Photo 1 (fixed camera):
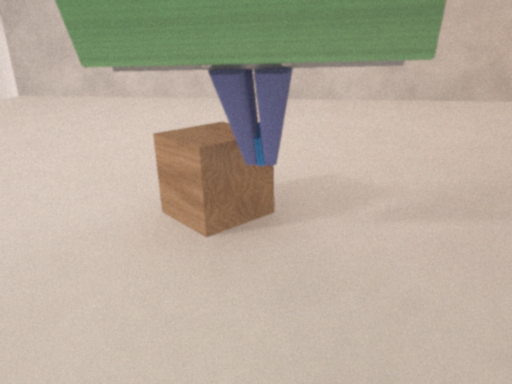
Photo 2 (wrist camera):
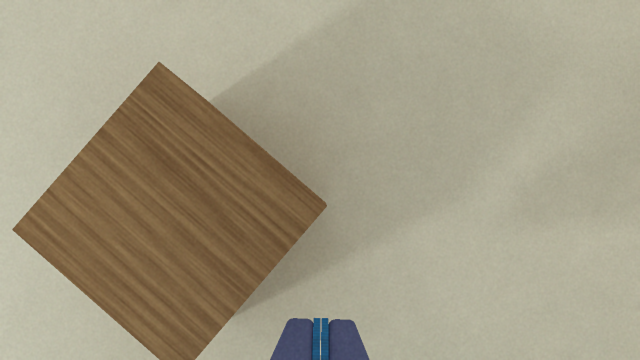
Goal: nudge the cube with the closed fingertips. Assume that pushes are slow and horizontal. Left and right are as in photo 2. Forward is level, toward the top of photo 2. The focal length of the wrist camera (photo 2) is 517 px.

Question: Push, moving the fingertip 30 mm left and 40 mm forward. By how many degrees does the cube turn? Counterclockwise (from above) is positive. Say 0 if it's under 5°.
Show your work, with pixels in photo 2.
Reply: The push goes from (320, 343) to (202, 180).
In photo 2, it goes mostly up.
The center of mass is at (196, 213). Projected to the push's height, it's at (177, 216).
The push's line passes right of the center of mass.
Pushing up, right of the center of mass, turns it counterclockwise.
Answer: 29

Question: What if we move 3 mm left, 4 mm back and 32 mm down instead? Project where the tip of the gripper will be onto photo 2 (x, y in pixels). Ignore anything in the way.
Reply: (311, 326)

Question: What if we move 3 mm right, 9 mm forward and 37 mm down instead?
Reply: (330, 282)

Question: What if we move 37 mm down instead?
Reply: (321, 309)

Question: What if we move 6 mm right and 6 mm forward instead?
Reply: (344, 318)

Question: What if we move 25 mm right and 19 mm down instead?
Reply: (407, 324)
